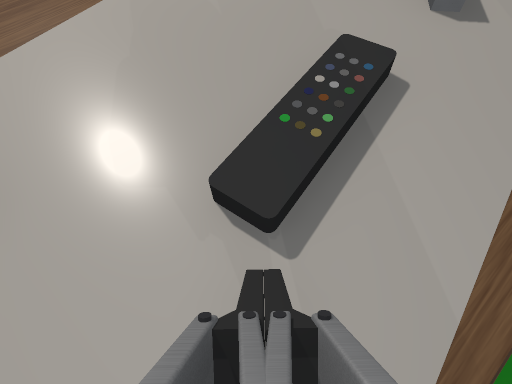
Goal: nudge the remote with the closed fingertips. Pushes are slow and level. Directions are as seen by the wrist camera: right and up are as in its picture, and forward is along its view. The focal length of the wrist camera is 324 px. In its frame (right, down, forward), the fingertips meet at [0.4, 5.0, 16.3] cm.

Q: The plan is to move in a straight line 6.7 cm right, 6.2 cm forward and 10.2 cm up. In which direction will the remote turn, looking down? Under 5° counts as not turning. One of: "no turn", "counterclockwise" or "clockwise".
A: no turn

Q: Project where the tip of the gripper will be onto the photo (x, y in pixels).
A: [357, 117]

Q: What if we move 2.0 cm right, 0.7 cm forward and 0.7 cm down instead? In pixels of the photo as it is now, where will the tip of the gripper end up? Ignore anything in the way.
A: [302, 302]

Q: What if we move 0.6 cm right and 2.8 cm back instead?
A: [279, 313]
